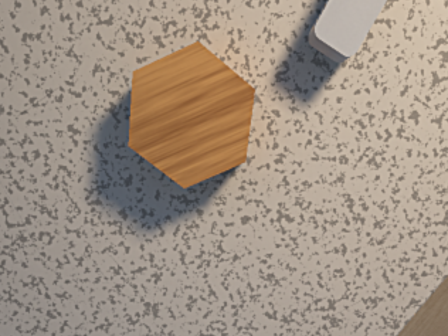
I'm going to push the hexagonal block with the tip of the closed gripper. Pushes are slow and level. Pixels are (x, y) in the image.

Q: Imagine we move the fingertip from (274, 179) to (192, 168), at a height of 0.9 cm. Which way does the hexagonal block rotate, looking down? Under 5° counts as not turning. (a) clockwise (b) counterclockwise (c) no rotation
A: a
